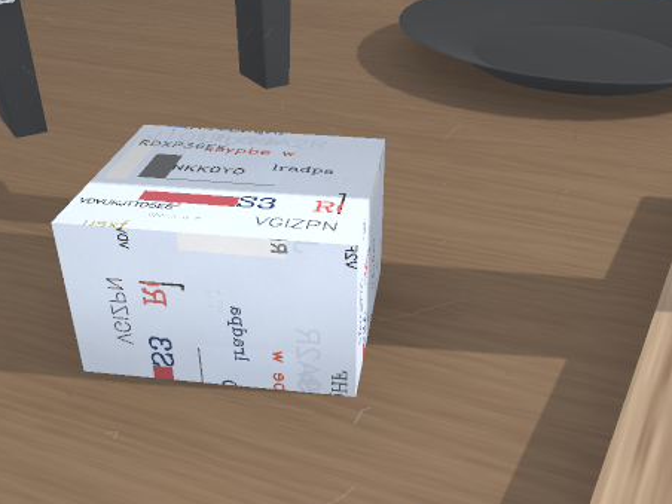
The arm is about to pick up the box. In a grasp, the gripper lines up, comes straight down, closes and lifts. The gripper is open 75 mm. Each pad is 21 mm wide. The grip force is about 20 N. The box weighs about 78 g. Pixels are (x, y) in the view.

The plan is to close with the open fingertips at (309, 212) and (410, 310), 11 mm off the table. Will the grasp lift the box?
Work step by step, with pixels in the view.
Way in: clear.
The fingers overlap it by 41 mm from their tips.
They meet a corner or a slope.
That's too steep for friction to hold.
Answer: No
